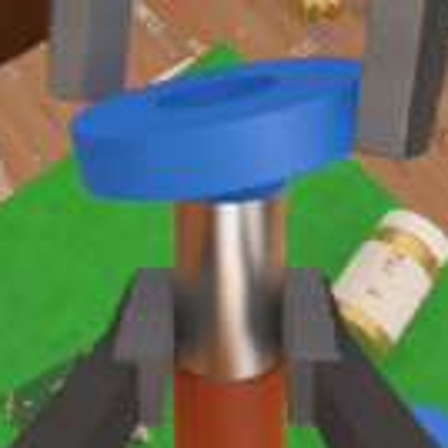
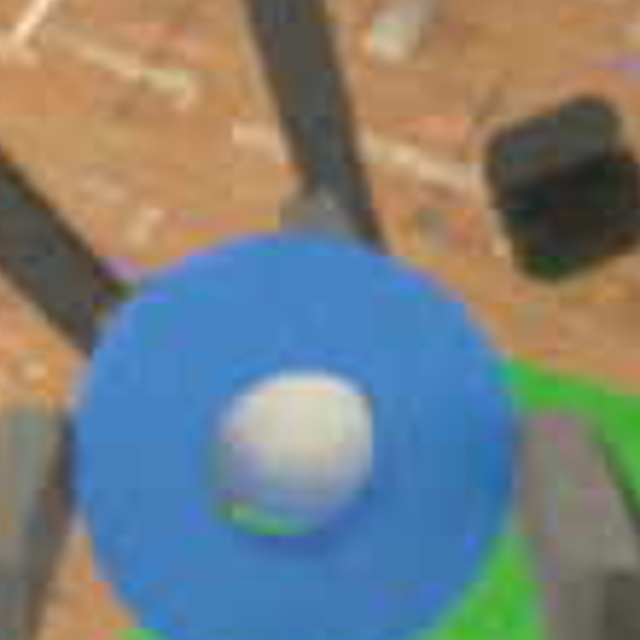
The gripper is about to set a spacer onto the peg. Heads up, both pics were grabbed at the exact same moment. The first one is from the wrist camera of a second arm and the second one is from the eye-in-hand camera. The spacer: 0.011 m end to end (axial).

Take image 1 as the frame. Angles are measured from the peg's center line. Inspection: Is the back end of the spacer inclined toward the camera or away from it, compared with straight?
The back end is inclined 5° away from the camera.
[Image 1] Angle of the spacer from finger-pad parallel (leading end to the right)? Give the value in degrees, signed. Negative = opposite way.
12
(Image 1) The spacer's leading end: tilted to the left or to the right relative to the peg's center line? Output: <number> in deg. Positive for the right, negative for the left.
11
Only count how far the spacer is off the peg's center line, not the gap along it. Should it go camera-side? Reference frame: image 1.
No.
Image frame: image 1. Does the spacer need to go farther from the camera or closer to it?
Farther from the camera, by 1.9 mm.
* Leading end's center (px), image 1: [227, 149]
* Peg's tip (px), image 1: [227, 180]
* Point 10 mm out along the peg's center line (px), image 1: [227, 129]
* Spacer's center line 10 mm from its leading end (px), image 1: [217, 95]
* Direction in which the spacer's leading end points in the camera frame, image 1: [0.19, 0.94, 0.30]
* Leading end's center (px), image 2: [285, 445]
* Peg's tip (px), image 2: [294, 443]
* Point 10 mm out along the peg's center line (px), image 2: [293, 464]
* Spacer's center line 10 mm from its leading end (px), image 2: [301, 465]
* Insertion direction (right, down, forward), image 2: [0.04, -0.20, 0.98]
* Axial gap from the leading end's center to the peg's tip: 6.9 mm
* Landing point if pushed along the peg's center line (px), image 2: [286, 431]
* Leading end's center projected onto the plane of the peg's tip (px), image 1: [228, 184]
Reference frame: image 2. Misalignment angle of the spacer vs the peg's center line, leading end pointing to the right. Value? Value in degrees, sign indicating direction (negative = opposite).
-12
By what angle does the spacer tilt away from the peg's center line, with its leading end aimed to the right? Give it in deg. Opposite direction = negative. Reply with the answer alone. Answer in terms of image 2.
-12
